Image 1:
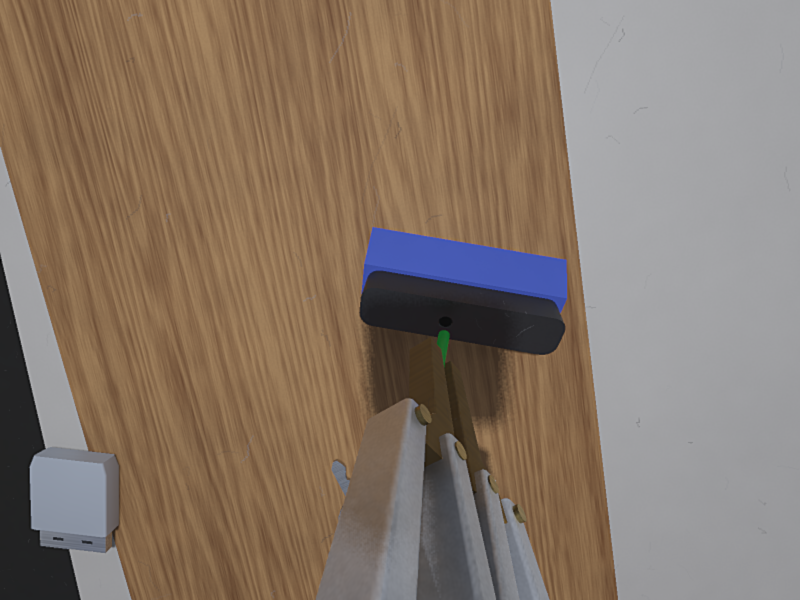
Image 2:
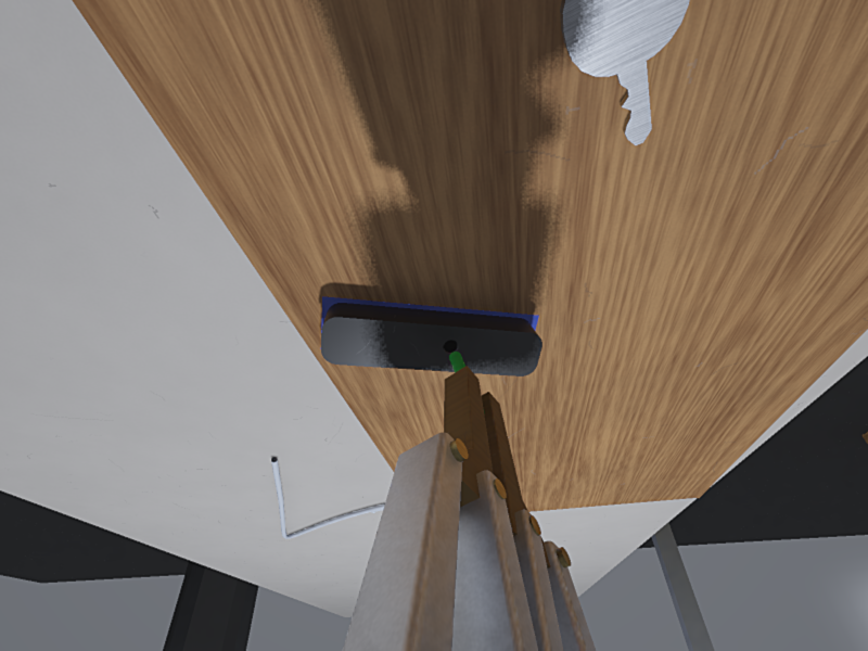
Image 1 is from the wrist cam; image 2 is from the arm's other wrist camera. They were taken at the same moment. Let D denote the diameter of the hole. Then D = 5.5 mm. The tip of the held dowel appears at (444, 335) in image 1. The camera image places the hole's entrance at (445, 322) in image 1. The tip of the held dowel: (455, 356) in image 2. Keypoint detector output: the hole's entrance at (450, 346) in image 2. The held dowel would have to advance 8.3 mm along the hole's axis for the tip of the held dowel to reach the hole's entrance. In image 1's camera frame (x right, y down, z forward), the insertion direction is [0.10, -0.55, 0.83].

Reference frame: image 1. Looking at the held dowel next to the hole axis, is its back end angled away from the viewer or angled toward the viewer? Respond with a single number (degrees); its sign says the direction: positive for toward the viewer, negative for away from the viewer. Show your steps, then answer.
Tip at (444, 335)
10 mm back along its center line: (441, 348)
If it were straight, that would be at (443, 351)
The difference has a component of 3.1 px toward the viewer
At about 2.0 px/mm, that's 3.1 / 2.0 = 1.6 mm
Its back end leans asin(1.6 / 10) = 9° that way, so its tip points away from the viewer
Answer: +9

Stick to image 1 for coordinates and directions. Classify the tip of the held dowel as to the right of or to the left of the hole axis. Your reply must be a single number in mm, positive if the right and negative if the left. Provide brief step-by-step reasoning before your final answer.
Tip at (444, 335), hole at (445, 322)
Gap along the axis ≈ 8.3 mm
Pushed straight in, it lands at (444, 322)
Its miss has a component of 1.2 px to the left
Scale that way ≈ 2.39 px/mm
Offset = 1.2 / 2.39 = 0.5 mm
Answer: -0.5

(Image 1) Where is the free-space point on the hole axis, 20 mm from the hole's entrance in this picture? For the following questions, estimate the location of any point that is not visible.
(445, 353)

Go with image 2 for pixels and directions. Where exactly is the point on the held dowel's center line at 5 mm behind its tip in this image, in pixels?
(458, 364)

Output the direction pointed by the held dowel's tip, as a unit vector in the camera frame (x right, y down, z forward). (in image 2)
[-0.20, -0.54, 0.82]

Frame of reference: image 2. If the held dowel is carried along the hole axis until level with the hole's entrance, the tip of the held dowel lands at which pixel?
(451, 346)
